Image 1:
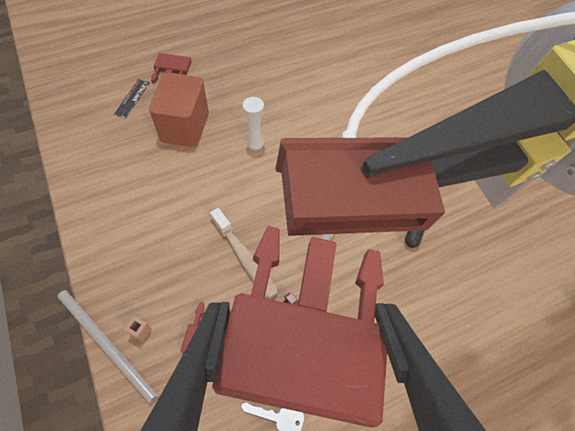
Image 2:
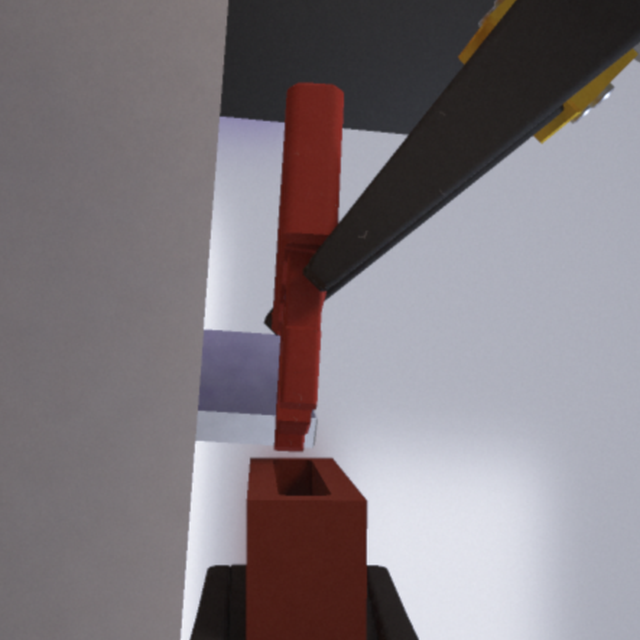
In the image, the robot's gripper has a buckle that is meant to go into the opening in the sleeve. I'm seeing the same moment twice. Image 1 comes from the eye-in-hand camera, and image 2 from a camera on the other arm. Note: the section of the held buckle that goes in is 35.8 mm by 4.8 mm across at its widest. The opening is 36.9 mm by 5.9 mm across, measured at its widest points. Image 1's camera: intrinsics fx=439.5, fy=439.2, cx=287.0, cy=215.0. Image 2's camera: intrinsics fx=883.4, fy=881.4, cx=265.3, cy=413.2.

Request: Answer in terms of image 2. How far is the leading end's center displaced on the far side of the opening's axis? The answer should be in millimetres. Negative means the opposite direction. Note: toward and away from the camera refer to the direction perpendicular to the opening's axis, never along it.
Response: +13
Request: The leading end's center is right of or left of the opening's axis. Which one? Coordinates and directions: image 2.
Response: Left
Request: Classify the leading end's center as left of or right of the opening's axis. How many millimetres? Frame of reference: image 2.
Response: Left, 1 mm
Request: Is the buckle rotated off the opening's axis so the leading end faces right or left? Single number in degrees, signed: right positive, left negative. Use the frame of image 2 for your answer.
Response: -3
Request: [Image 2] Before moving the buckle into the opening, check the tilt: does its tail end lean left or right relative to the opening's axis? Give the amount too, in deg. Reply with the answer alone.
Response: Right, 3°
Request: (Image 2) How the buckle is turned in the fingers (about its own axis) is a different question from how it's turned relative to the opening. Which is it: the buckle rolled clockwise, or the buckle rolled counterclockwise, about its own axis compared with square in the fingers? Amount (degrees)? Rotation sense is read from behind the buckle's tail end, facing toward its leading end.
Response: Clockwise, 7°
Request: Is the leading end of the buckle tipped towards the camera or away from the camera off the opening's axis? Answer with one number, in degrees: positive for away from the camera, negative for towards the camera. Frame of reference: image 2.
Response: -17
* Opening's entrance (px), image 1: (365,224)
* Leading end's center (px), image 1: (322,242)
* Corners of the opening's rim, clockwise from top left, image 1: (304,222), (429,218), (421,226), (301,231)
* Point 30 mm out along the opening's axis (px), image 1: (384,329)
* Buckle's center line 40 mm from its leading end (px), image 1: (298,391)
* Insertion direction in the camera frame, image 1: [-0.10, -0.90, 0.42]
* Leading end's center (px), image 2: (292,430)
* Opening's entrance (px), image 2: (297,474)
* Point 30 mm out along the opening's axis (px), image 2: (299,241)
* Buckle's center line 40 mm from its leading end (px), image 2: (306,178)
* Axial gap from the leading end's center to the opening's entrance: 5 mm
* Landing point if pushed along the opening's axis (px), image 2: (292,463)
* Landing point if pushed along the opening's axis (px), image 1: (320,226)
